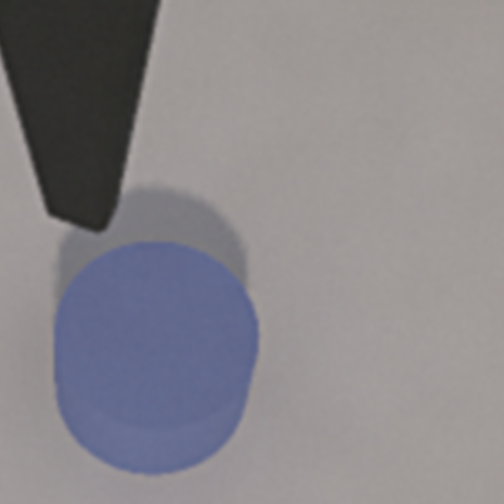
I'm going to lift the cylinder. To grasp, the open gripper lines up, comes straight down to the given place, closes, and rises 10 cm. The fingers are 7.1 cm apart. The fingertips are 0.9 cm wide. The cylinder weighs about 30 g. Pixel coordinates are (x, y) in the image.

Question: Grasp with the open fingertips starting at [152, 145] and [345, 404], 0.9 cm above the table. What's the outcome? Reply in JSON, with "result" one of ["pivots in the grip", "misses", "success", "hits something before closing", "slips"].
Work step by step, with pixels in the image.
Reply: Way in: clear.
Between the pads: nothing. They close 0.4 cm to the side of it.
Answer: {"result": "misses"}
